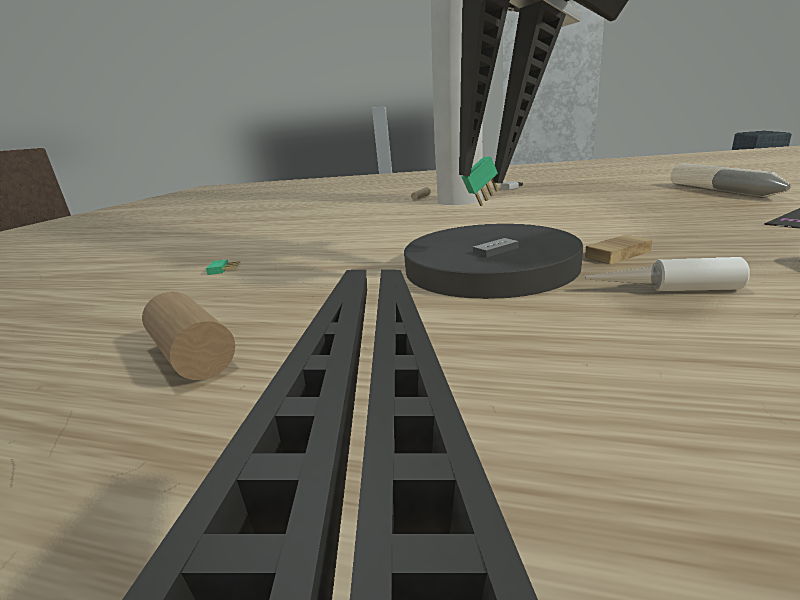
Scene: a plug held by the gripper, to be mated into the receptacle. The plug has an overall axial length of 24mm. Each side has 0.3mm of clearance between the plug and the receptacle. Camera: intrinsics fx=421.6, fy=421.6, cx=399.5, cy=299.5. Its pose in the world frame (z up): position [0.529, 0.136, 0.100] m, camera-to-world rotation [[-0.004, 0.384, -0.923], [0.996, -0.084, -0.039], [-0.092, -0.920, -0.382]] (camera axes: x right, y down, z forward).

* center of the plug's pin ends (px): (489, 197)
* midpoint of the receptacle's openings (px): (495, 243)
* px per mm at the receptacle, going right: 1.5
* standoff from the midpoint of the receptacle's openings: 30.2 mm
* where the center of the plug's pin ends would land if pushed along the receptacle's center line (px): (489, 243)

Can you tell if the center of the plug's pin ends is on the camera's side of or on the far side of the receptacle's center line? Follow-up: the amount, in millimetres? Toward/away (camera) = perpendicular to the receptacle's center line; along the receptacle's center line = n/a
Can't tell exactly from this view: probably between 6.0 mm to the camera's side and 4.0 mm to the far side. I'd look again from closer, or from another side.

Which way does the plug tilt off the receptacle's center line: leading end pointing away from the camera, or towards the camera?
away

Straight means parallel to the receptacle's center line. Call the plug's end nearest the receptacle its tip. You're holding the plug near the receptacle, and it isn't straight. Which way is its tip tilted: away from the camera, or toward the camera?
away

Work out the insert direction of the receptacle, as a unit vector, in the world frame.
[0.00, 0.00, -1.00]

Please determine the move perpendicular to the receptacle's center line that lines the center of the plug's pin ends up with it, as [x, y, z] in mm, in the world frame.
[2.3, 3.4, 0.0]

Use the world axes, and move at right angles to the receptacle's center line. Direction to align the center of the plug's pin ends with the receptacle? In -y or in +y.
+y

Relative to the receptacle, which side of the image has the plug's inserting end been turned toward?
Right

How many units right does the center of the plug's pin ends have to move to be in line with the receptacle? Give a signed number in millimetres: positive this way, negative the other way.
+3.8

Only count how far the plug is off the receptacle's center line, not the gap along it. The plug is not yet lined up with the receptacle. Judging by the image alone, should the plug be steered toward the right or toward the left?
Toward the right

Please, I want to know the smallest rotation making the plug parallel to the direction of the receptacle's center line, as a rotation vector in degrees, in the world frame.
[-23, -15, 0]
